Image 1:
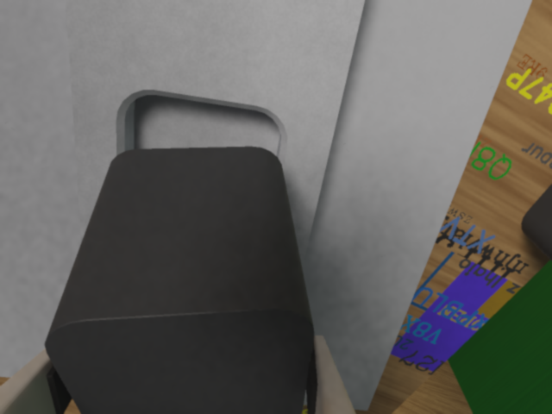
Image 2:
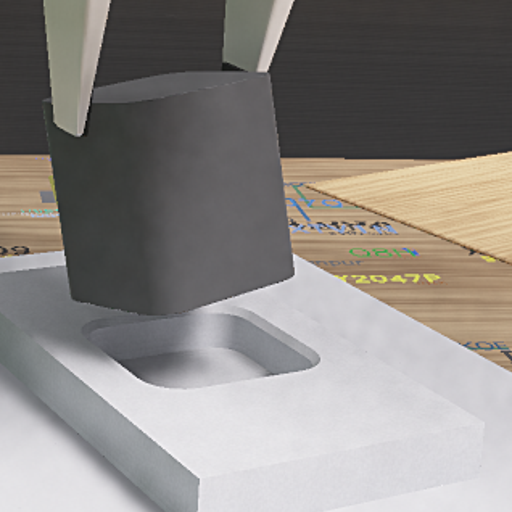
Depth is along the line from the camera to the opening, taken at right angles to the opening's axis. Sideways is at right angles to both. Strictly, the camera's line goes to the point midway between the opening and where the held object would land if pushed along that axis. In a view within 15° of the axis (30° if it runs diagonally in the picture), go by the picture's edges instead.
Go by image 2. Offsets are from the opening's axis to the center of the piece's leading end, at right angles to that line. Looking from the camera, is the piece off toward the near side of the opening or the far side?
Far side
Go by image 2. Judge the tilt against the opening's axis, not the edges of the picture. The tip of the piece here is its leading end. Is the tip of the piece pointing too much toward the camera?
Yes
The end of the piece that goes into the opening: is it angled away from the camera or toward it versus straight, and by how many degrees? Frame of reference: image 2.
Toward the camera, 5.8°
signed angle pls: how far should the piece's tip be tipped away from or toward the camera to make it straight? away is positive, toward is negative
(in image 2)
+5.8°
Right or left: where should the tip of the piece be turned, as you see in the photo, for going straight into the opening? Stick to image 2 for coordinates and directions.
left
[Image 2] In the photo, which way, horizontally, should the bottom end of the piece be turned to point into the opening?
Left
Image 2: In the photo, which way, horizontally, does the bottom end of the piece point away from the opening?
Right
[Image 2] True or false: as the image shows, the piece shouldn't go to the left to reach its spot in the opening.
True
